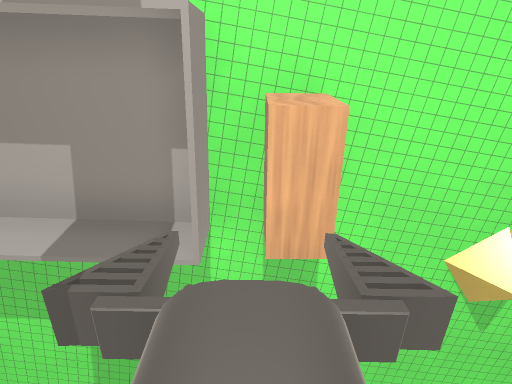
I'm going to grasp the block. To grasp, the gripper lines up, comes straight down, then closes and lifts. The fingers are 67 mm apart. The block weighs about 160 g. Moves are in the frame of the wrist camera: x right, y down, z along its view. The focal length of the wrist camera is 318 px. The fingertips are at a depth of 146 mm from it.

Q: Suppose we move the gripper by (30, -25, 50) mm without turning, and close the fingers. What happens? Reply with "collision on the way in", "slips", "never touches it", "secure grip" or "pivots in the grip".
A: secure grip

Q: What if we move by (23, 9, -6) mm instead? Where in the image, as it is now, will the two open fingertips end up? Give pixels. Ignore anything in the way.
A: (228, 259) and (380, 262)
